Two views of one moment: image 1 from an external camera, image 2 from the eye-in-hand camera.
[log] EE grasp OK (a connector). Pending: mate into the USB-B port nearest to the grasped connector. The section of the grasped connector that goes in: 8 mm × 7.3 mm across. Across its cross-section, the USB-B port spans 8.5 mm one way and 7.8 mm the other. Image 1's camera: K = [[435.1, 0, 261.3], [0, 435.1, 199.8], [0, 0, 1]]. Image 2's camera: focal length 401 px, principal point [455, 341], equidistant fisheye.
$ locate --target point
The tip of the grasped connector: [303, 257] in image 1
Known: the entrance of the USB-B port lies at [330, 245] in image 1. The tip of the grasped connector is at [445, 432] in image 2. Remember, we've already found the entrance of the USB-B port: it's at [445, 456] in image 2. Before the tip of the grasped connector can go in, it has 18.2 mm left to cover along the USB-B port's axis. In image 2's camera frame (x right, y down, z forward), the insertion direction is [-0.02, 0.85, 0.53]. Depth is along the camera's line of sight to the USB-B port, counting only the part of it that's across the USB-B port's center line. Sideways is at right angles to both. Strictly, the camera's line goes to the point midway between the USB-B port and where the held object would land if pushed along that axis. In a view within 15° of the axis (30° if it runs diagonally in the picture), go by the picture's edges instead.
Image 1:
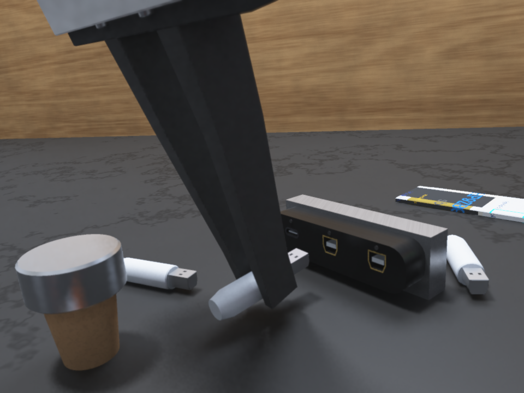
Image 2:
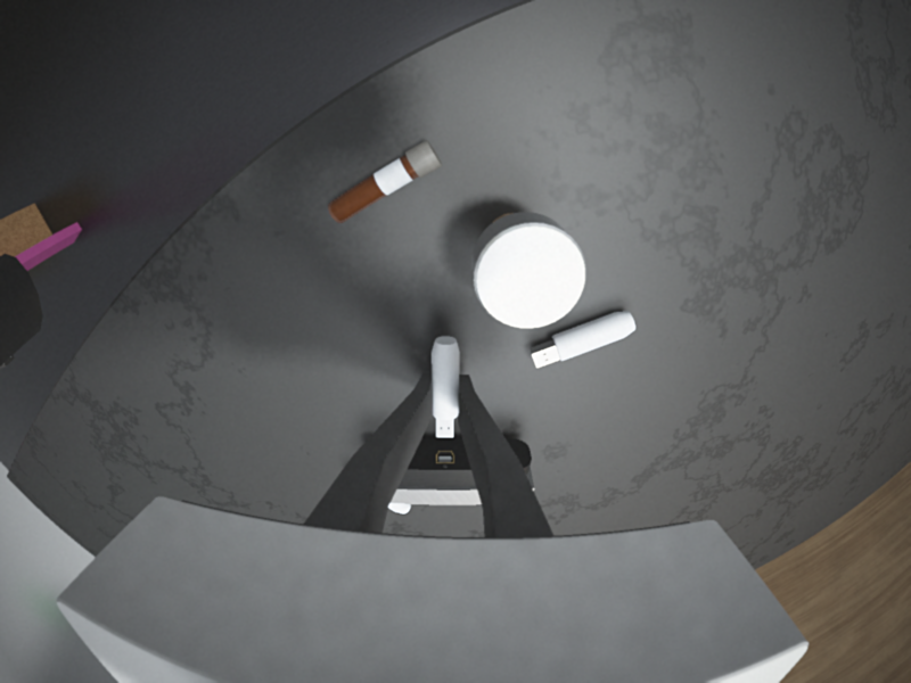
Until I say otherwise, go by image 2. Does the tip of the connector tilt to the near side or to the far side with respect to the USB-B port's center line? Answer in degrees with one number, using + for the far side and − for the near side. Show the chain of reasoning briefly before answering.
If it were straight, the connector would be seen about 45° from end-on
It's seen about 52° from end-on
Its back end leans 52 - 45 = 7° to the far side, so its tip points to the near side
Answer: -7
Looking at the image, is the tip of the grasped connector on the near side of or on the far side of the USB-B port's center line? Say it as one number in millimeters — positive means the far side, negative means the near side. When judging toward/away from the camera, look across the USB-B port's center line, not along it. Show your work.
Image 2: tip at [445, 432], USB-B port at [445, 456]
Image 1: tip at [303, 257], USB-B port at [330, 245]
Let g be the gap along the axis, d the offset away from image 2's camera, and s the offset to the right in image 2
s ≈ 0.0 mm
In image 2 it looks 12.0 mm out along the axis: 0.66 g + 0.75 d = 12.0
In image 1 it looks 0.0 mm across the axis (down is positive): 0.86 d - 0.51 s = 0.0
Solving: g = 18.2 mm, d = 0.0 mm
Answer: 0.0
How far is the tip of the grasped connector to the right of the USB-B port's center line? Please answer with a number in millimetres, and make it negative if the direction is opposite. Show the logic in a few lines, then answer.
Tip at [445, 432], USB-B port at [445, 456]
Gap along the axis ≈ 18.2 mm
Pushed straight in, it lands at [445, 456]
Its miss has a component of 0.1 px right
Scale that way ≈ 1.89 px/mm
Offset = 0.1 / 1.89 = 0.1 mm
Answer: 0.1
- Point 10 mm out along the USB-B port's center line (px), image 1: [315, 251]
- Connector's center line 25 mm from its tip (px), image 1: [262, 281]
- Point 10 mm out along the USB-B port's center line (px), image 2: [445, 444]
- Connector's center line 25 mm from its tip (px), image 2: [445, 390]
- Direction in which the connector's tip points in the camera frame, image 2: [-0.02, 0.91, 0.42]
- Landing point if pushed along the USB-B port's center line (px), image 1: [330, 245]
